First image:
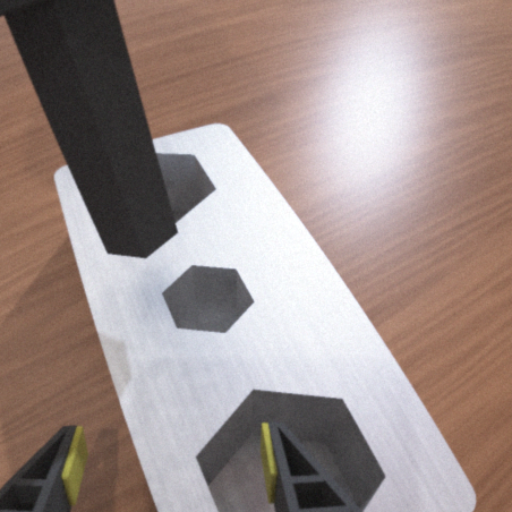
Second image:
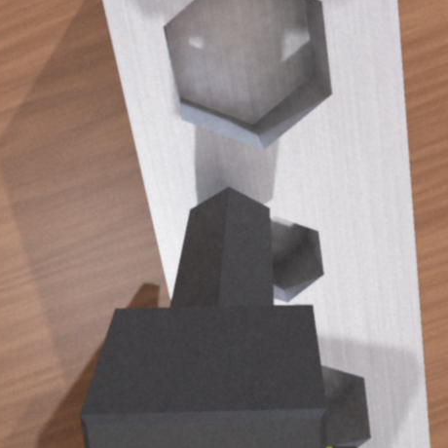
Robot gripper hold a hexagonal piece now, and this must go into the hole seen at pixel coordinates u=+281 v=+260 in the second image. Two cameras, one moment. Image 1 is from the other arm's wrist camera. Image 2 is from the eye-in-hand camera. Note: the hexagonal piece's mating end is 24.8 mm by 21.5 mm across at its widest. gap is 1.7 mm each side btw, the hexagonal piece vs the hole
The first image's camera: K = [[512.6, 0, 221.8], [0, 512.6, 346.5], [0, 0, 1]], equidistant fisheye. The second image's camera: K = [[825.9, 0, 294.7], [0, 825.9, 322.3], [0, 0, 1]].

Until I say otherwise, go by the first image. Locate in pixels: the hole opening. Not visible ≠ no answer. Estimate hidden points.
x=207, y=297
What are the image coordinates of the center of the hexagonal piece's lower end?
x=139, y=228
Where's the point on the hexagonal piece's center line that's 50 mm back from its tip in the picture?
x=89, y=86
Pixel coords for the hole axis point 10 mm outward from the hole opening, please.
x=205, y=275
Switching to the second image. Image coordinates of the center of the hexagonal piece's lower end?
x=230, y=230
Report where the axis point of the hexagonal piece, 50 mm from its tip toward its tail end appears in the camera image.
x=224, y=315
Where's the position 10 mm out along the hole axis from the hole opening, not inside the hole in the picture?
x=285, y=273
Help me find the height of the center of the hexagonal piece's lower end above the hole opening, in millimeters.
17.9 mm
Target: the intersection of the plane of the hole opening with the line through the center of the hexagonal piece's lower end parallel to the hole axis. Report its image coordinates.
x=226, y=209
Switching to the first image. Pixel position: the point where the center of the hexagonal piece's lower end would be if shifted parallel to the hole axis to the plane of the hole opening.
x=147, y=268
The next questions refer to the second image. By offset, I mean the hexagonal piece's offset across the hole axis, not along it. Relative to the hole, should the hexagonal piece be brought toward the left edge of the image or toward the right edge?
It should be brought toward the right edge.
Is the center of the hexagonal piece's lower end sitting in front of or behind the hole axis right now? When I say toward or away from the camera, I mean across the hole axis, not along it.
in front
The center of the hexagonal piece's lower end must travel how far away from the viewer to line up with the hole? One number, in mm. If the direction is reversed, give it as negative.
20.2
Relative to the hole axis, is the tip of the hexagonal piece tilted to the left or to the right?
right
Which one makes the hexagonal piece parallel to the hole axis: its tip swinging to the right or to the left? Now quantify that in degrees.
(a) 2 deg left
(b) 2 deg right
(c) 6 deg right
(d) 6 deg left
d
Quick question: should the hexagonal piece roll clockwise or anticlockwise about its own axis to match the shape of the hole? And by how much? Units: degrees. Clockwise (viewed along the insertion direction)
anticlockwise, 7 deg
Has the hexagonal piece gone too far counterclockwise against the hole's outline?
No
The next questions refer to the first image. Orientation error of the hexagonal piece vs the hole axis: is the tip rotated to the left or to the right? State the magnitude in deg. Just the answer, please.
right, 6 deg
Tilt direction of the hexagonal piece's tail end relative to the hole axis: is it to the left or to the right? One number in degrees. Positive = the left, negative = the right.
6
